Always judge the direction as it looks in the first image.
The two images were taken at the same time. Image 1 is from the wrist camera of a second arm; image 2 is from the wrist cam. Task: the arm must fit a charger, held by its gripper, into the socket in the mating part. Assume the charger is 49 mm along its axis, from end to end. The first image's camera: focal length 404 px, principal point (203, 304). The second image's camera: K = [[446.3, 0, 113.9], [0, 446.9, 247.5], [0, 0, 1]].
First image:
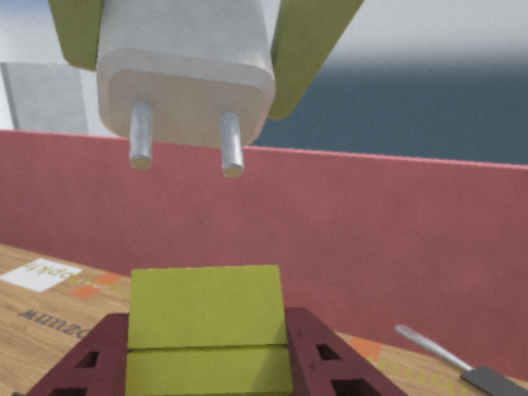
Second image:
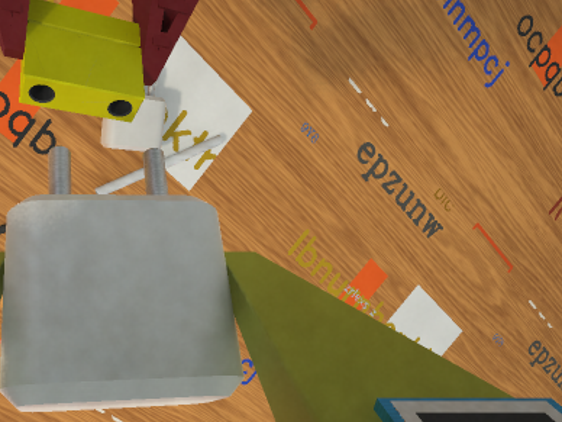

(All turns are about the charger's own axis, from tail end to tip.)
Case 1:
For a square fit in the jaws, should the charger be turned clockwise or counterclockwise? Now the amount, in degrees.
clockwise, 6°
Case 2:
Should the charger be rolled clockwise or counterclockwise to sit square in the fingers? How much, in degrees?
clockwise, 6°
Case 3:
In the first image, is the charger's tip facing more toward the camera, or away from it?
toward
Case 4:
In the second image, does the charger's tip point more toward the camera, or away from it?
away
